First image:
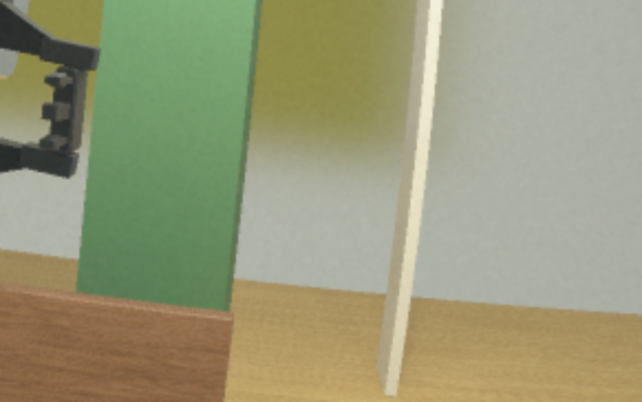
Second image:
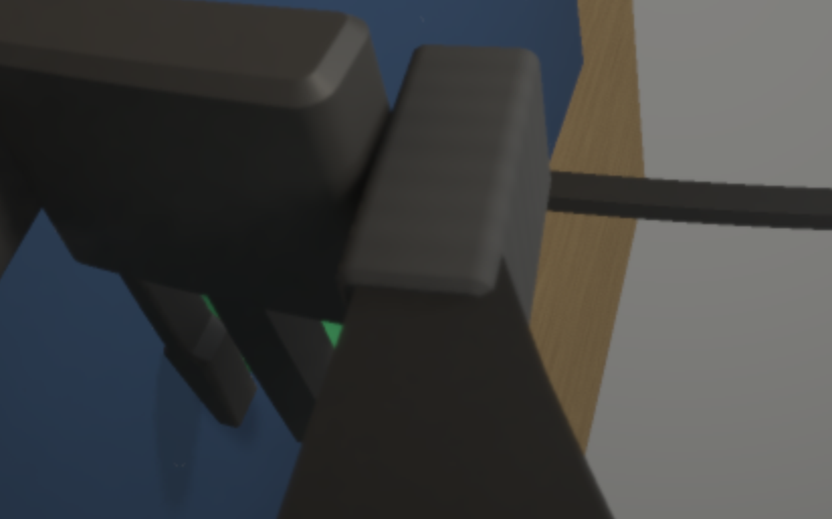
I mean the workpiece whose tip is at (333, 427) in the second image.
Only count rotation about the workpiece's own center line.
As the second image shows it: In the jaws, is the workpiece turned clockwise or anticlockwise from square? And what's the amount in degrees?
clockwise, 7°
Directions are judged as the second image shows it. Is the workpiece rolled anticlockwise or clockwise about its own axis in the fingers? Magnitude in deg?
clockwise, 7°
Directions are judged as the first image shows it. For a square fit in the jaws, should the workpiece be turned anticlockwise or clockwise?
clockwise
